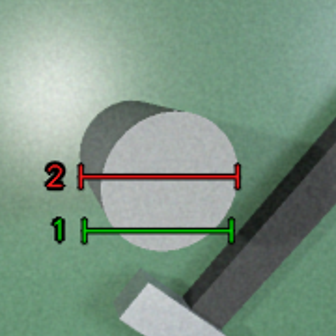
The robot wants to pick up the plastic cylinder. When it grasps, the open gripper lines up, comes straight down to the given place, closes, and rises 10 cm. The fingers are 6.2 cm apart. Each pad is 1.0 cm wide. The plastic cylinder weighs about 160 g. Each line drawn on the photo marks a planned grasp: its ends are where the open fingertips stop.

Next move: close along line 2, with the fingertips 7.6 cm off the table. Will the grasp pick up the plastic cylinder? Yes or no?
Yes
